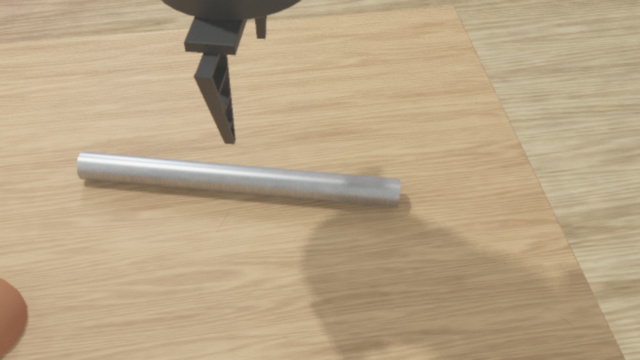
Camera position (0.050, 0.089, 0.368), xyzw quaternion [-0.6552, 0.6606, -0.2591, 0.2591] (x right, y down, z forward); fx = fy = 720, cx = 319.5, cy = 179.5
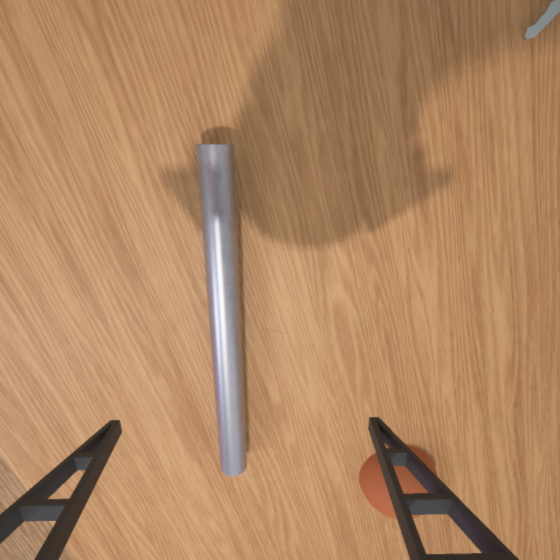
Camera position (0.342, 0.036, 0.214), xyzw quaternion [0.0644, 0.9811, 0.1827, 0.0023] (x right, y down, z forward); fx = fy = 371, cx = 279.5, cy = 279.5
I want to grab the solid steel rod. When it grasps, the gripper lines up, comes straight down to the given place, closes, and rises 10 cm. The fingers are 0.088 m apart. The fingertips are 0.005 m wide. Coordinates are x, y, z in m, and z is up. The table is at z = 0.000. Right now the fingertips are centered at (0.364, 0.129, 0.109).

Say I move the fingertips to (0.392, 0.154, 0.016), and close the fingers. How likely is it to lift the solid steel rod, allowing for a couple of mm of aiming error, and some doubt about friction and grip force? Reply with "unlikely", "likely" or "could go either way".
could go either way

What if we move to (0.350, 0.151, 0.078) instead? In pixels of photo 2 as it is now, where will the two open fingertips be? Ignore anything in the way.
(191, 410) and (385, 408)

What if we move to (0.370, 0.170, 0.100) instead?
(143, 490) and (353, 486)
